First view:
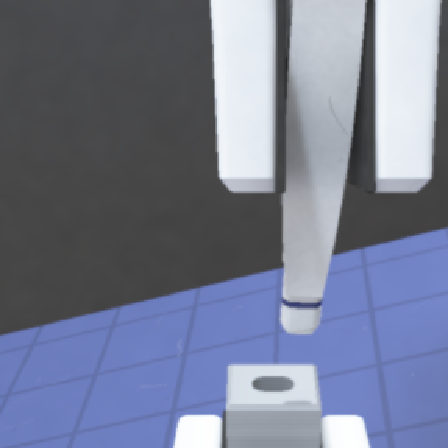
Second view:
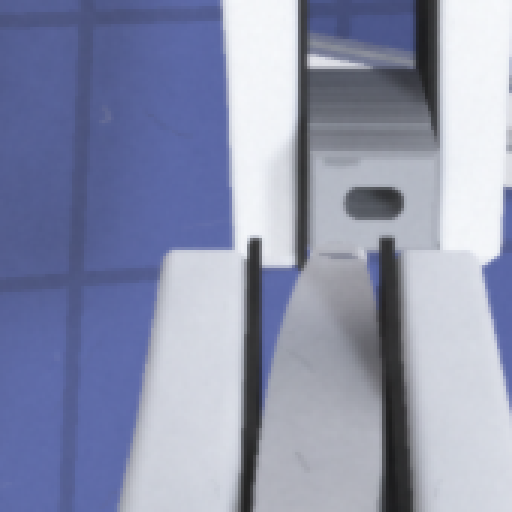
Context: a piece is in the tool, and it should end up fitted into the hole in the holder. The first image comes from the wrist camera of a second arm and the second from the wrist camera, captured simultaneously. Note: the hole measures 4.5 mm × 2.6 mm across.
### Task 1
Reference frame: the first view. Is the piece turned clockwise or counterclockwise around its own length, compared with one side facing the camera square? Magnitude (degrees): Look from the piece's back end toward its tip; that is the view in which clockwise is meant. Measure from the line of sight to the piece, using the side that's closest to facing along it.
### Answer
counterclockwise, 5°

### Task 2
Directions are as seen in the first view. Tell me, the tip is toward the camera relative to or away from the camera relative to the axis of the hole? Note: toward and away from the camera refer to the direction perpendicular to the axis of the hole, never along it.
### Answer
away

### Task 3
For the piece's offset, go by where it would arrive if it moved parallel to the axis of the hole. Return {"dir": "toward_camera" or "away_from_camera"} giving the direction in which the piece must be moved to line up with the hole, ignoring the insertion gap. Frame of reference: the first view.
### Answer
{"dir": "toward_camera"}

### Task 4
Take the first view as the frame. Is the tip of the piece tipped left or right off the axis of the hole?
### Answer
left

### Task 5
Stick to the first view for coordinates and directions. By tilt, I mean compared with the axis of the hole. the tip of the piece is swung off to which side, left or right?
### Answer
left

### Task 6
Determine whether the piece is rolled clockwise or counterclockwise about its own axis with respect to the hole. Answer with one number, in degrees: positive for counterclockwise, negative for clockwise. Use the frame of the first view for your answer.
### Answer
0
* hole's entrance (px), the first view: x=273, y=384
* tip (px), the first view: x=299, y=329
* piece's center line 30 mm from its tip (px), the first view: x=322, y=59
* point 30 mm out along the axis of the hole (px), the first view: x=275, y=117
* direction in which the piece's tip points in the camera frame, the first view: [-0.05, 0.94, 0.34]
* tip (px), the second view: x=339, y=253
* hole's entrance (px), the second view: x=374, y=203
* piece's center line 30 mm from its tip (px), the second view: x=324, y=444
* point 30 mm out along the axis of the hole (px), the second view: x=397, y=380
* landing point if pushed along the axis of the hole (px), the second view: x=337, y=226
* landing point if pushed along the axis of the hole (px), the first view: x=298, y=373

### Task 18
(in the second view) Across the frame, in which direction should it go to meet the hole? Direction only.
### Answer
right

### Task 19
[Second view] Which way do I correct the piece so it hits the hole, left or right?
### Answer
right
